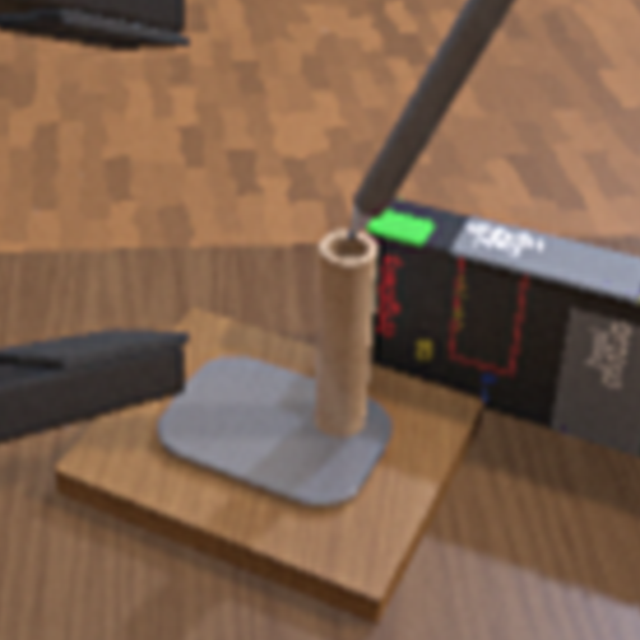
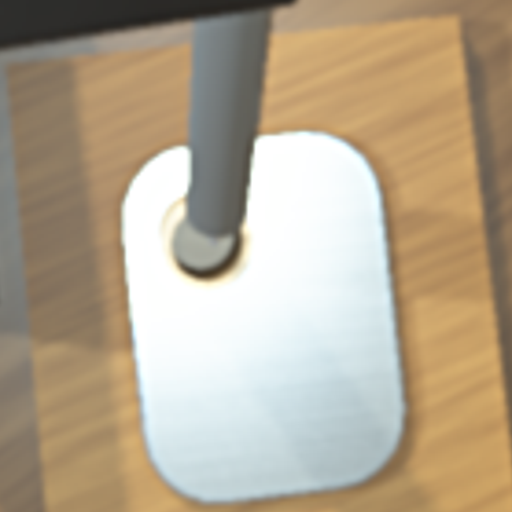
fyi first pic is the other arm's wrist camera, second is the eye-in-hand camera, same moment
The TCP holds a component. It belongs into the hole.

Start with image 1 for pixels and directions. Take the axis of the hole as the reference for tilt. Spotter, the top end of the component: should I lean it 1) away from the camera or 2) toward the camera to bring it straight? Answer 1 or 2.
1
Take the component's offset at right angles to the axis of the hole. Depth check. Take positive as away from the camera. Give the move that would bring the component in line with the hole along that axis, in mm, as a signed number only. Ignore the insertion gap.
+0.9
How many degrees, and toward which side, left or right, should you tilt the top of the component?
20 degrees, left
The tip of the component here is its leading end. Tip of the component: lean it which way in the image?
Right
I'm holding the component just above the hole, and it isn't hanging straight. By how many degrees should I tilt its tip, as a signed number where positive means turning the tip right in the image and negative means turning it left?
20°
